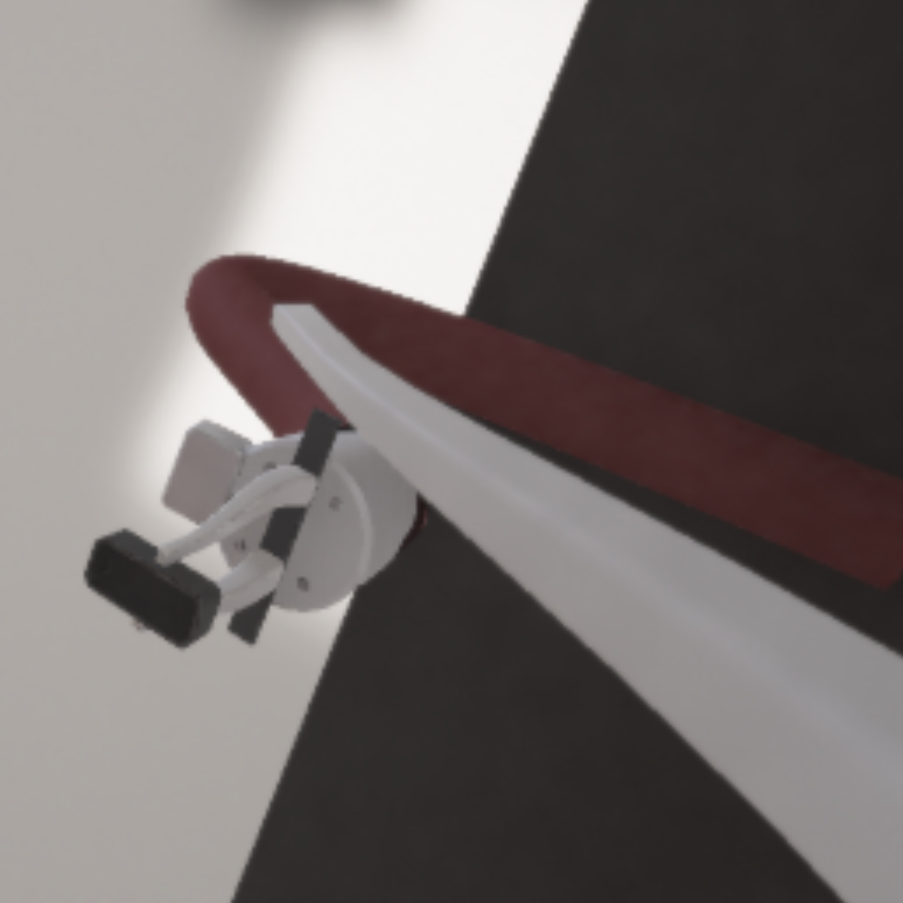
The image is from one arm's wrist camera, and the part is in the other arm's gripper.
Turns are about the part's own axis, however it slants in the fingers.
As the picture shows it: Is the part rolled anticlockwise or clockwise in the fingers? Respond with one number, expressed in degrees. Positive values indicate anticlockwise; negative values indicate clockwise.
+2
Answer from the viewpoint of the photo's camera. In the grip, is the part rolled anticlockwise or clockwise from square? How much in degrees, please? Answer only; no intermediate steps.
2° anticlockwise
